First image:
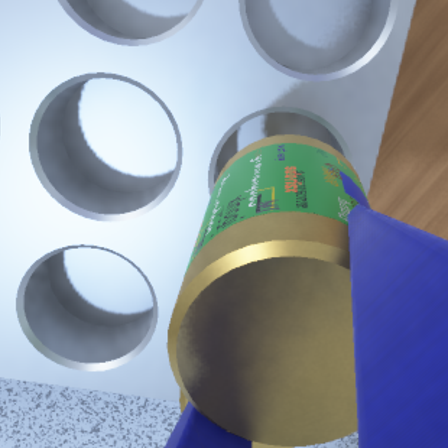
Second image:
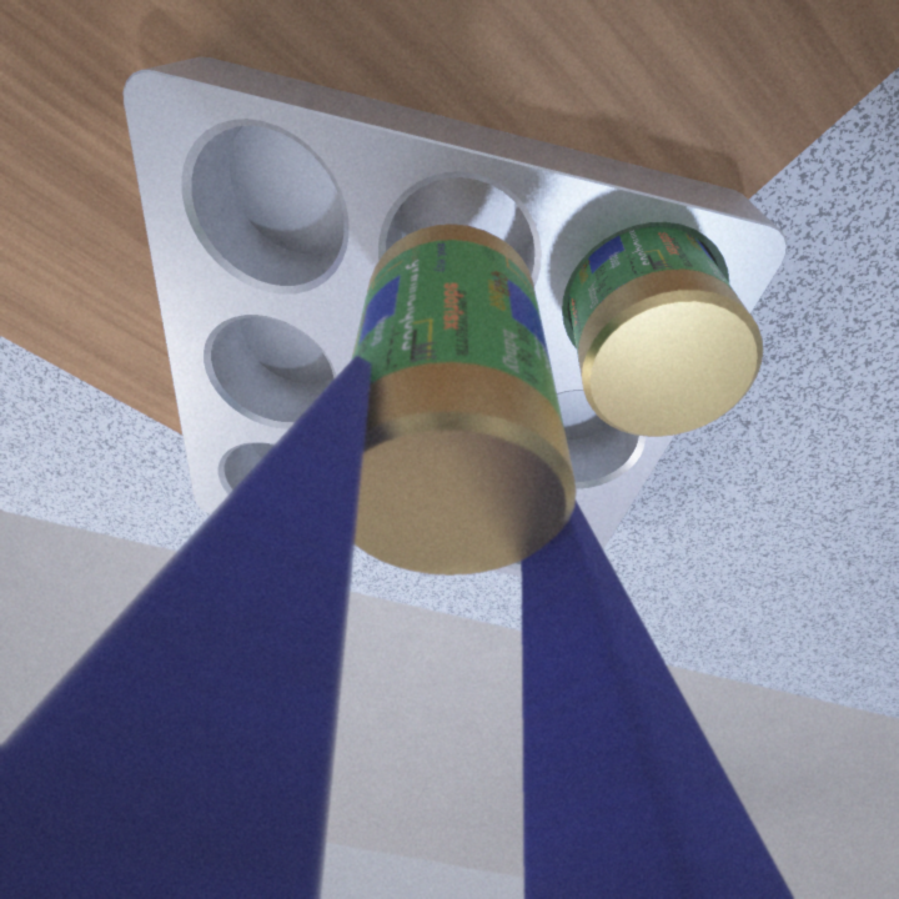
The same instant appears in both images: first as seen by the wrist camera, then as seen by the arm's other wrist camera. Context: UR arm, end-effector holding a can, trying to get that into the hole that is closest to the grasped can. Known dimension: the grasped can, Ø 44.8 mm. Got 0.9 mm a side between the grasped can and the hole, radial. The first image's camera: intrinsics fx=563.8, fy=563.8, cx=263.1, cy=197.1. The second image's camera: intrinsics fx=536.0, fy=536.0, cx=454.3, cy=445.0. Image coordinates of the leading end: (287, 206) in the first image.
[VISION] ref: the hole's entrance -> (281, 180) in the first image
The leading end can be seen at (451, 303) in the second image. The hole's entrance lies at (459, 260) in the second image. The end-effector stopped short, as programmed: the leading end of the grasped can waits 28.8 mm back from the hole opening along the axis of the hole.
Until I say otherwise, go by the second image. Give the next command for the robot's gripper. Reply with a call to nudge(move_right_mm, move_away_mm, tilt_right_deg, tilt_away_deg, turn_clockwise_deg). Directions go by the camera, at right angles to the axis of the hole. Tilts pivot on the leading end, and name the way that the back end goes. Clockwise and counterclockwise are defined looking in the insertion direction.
nudge(-0.4, -0.3, -6, -3, 0)
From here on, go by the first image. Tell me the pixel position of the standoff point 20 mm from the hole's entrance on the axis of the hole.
(286, 196)
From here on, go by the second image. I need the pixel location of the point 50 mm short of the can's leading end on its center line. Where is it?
(450, 431)
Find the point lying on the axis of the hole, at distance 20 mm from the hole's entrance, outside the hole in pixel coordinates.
(453, 288)
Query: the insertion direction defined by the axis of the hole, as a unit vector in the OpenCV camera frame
[0.09, -0.65, 0.76]
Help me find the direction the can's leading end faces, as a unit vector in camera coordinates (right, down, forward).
[0.00, -0.71, 0.70]
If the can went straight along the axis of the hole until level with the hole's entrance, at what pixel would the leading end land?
(460, 262)
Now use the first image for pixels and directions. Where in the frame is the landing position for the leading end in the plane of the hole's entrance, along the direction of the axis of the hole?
(280, 181)
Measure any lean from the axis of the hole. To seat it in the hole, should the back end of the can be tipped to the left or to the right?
right
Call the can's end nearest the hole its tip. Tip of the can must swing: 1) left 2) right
1
